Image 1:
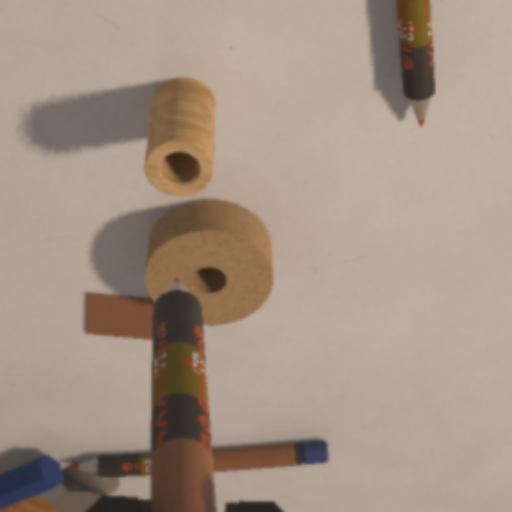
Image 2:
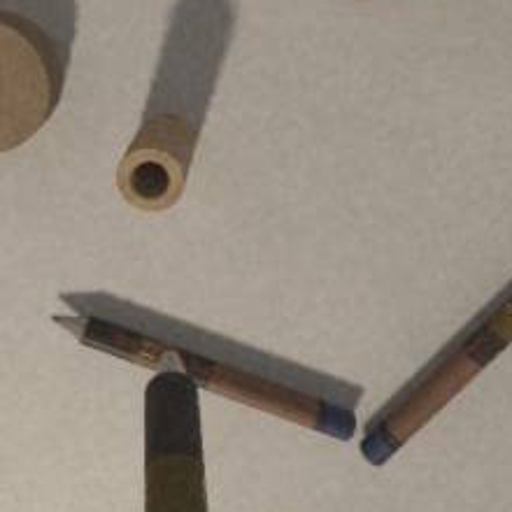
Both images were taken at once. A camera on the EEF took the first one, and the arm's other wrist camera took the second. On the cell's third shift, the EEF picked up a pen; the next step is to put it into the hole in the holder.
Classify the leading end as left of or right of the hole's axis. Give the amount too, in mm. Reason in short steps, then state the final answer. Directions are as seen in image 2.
Leading end at (169, 345), hole at (150, 180)
Gap along the axis ≈ 60.3 mm
Pushed straight in, it lands at (197, 216)
Its miss has a component of 55.7 px right
Scale that way ≈ 3.81 px/mm
Offset = 55.7 / 3.81 = 14.6 mm
=> Right, 14.6 mm
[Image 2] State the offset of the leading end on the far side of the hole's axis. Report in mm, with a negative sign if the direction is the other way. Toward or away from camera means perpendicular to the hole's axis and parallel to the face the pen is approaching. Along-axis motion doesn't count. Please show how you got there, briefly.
Image 2: leading end at (169, 345), hole at (150, 180)
Image 1: leading end at (176, 279), hole at (179, 169)
Let g be the gap along the axis, d the offset away from image 2's camera, and s the offset to the right in image 2
s ≈ 14.6 mm
In image 2 it looks 27.3 mm out along the axis: 0.38 g + 0.92 d - 0.09 s = 27.3
In image 1 it looks 22.1 mm out along the axis: 0.58 g - 0.25 d - 0.78 s = 22.1
Solving: g = 60.4 mm, d = 6.2 mm
=> +6.2
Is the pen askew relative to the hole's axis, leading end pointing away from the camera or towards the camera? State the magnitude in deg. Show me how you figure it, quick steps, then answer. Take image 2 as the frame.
Leading end at (169, 345)
30 mm back along its center line: (175, 483)
If it were straight, that would be at (145, 459)
The difference has a component of 16.7 px away from the camera
At about 5.53 px/mm, that's 16.7 / 5.53 = 3.0 mm
Its back end leans asin(3.0 / 30) = 6° that way, so its leading end points towards the camera
=> Towards, 6 degrees
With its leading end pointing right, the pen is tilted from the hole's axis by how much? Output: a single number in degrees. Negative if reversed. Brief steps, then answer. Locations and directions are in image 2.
Leading end at (169, 345)
30 mm back along its center line: (175, 483)
If it were straight, that would be at (145, 459)
The difference has a component of 35.9 px right
At about 6.65 px/mm, that's 35.9 / 6.65 = 5.4 mm
Its back end leans asin(5.4 / 30) = 10° that way, so its leading end points left
=> -10
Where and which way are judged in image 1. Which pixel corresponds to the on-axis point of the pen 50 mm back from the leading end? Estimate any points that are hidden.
(181, 443)
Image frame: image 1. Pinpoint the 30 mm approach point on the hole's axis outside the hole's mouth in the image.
(173, 242)
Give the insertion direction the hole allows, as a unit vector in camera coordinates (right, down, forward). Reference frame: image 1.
[-0.01, -0.51, 0.86]
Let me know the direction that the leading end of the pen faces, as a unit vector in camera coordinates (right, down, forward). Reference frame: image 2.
[-0.05, -0.39, 0.92]
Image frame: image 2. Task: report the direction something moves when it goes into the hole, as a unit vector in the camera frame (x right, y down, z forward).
[0.10, -0.25, 0.96]
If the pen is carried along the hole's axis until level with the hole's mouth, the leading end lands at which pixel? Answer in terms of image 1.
(187, 118)
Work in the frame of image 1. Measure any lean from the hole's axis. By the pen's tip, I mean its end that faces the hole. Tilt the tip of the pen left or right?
Right
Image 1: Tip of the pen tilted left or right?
Left
